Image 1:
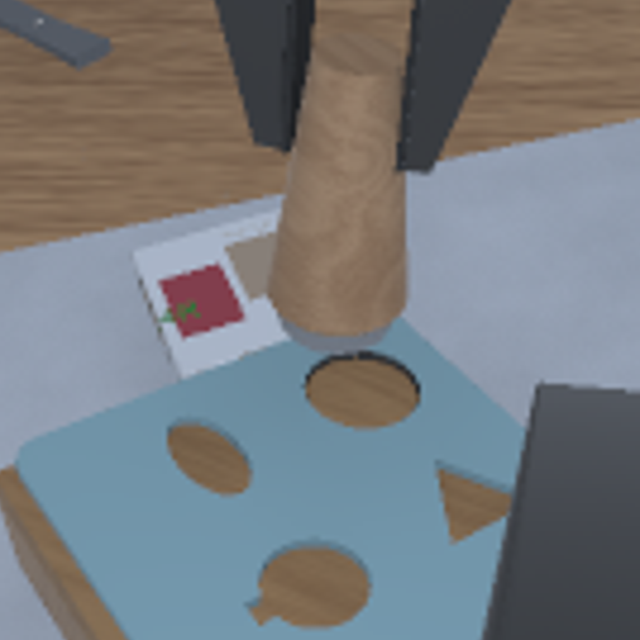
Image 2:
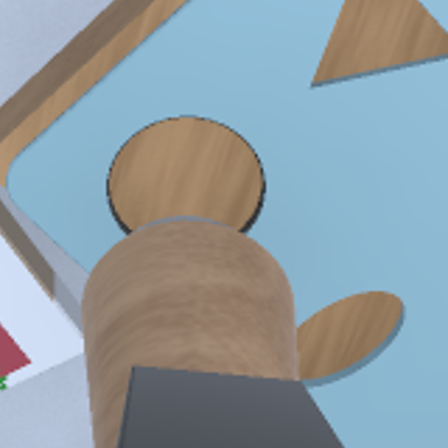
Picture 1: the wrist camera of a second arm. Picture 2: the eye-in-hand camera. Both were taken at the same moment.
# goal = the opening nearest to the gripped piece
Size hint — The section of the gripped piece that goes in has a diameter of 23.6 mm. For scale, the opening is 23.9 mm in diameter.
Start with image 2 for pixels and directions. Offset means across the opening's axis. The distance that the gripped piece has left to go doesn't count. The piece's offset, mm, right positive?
-1 mm
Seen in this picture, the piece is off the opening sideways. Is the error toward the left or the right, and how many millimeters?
Toward the left, 1 mm
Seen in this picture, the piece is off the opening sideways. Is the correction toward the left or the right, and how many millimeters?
Toward the right, 1 mm
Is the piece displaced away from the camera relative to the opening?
Yes
